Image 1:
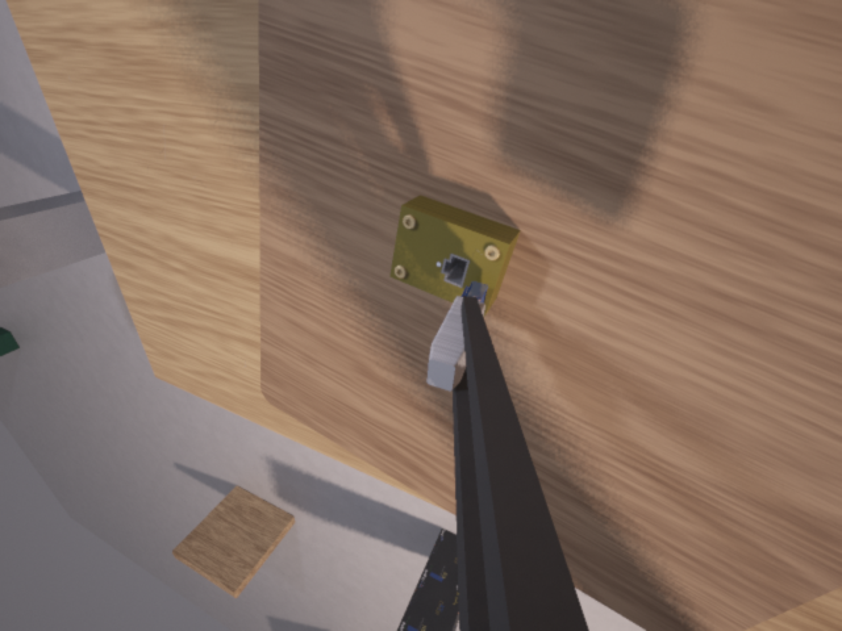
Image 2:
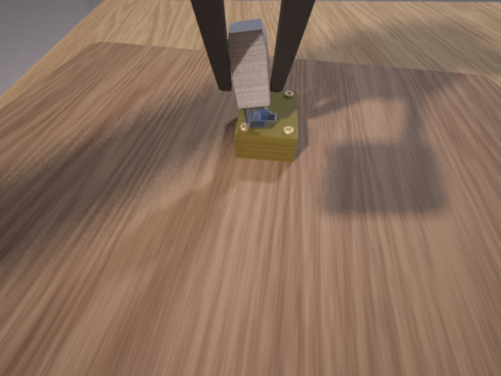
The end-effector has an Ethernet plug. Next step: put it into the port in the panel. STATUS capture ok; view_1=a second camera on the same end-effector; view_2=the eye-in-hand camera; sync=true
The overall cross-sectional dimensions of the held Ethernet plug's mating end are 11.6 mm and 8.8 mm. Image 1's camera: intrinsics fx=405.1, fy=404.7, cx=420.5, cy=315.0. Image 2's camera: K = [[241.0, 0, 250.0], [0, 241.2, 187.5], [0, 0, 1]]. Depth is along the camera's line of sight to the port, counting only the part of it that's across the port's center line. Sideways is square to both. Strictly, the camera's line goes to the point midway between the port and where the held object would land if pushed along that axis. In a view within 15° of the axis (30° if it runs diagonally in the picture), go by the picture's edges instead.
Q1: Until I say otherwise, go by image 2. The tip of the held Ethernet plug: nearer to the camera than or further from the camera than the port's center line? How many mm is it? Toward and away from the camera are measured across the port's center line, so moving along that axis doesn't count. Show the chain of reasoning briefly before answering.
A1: Image 2: tip at (257, 123), port at (265, 116)
Image 1: tip at (478, 293), port at (456, 270)
Let g be the gap along the axis, d the offset away from image 2's camera, and s the offset to the right in image 2
s ≈ -4.3 mm
In image 2 it looks -3.7 mm out along the axis: 0.82 g + 0.58 d + 0.01 s = -3.7
In image 1 it looks 13.4 mm across the axis (right is positive): -0.89 d - 0.45 s = 13.4
Solving: g = 4.7 mm, d = -12.9 mm
Answer: 12.9 mm nearer
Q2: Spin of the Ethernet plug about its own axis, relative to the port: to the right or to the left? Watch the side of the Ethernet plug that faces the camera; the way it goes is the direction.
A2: right
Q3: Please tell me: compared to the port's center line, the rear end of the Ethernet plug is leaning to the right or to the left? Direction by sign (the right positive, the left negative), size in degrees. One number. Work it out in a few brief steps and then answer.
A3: Tip at (257, 123)
30 mm back along its center line: (251, 72)
If it were straight, that would be at (259, 69)
The difference has a component of 8.5 px to the left
At about 2.17 px/mm, that's 8.5 / 2.17 = 3.9 mm
Its rear end leans asin(3.9 / 30) = 7° that way, so its tip points to the right
Answer: -7
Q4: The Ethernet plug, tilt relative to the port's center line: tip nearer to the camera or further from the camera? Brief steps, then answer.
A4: Tip at (257, 123)
30 mm back along its center line: (251, 72)
If it were straight, that would be at (259, 69)
The difference has a component of 2.8 px nearer to the camera
At about 1.06 px/mm, that's 2.8 / 1.06 = 2.6 mm
Its rear end leans asin(2.6 / 30) = 5° that way, so its tip points further from the camera
Answer: further
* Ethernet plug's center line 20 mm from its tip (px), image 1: (465, 322)
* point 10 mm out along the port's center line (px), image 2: (266, 101)
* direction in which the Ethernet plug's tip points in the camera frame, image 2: [0.12, 0.55, 0.83]
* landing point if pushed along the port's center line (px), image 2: (257, 129)
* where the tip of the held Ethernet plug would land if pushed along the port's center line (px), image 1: (481, 289)
